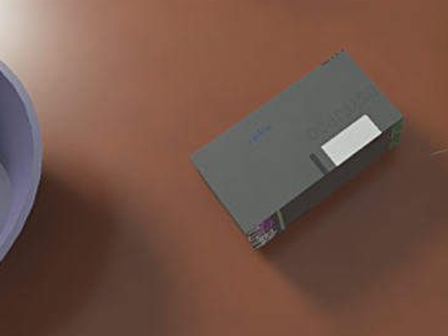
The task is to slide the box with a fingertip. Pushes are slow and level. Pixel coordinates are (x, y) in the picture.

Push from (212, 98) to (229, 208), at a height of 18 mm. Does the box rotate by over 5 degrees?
Yes
